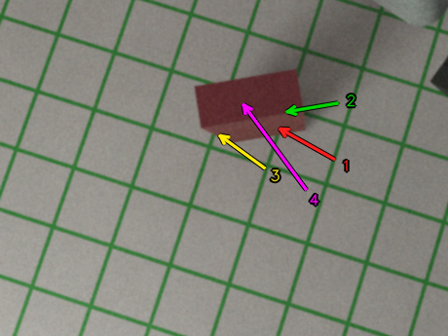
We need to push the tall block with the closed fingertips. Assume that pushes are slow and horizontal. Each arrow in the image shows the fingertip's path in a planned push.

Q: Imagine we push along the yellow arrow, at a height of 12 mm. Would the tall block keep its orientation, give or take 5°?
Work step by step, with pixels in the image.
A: The push goes from (264, 167) to (220, 135).
In the image, it goes mostly left.
The center of mass is at (258, 111). Projected to the push's height, it's at (264, 119).
The push's line passes below the center of mass.
Pushing left, below the center of mass, turns it clockwise.
Answer: No
